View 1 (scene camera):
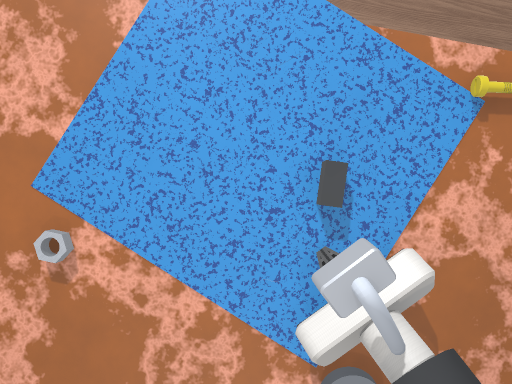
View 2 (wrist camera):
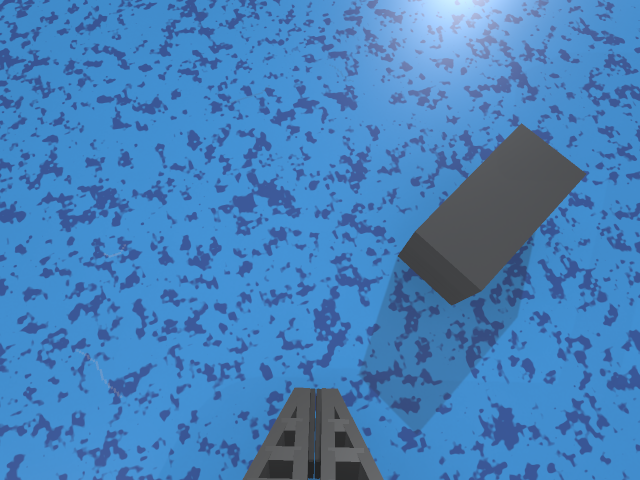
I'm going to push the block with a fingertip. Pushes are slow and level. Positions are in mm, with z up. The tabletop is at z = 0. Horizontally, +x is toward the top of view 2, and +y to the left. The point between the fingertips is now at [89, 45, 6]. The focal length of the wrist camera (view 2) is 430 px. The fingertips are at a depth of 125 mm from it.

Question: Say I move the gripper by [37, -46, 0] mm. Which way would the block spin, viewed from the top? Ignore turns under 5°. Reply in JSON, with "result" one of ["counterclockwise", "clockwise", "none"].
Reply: {"result": "counterclockwise"}
